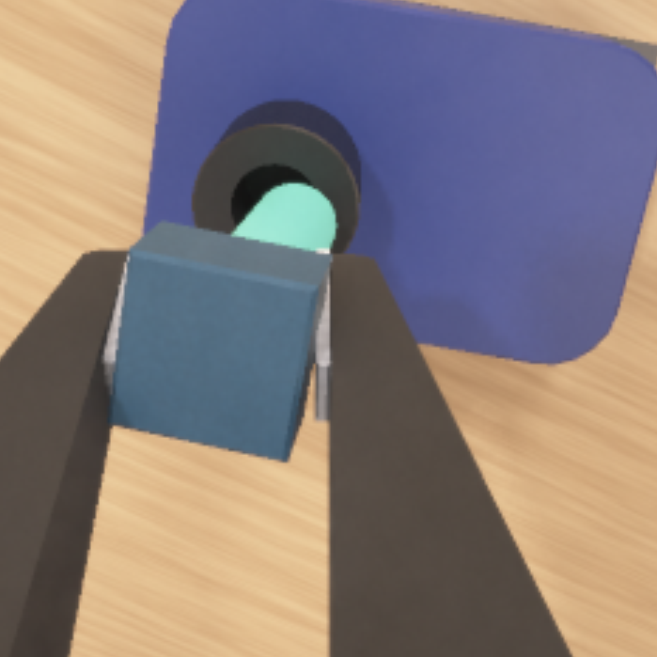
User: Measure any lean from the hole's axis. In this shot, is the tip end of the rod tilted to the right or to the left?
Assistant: It's tilted to the right.

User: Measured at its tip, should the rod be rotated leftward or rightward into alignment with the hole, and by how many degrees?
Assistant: Leftward, 4.7°

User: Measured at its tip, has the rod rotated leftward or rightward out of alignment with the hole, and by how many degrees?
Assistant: Rightward, 4.7°

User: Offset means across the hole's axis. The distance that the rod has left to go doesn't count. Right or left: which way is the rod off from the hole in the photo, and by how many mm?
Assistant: Right, 3 mm

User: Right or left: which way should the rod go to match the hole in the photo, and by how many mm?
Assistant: Left, 3 mm

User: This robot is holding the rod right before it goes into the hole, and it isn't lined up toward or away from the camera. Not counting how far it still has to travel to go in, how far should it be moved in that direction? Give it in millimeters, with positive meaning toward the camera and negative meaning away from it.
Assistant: +1 mm
